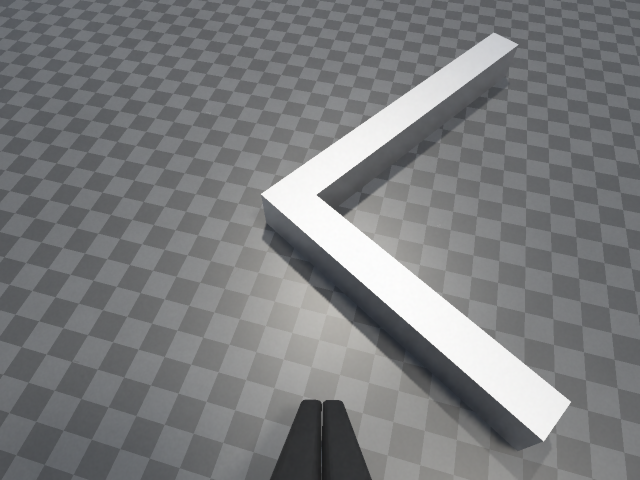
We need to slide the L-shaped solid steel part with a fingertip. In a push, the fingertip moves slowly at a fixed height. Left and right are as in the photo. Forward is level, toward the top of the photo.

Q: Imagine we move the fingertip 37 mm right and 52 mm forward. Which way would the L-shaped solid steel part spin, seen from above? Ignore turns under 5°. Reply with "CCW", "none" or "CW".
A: CCW
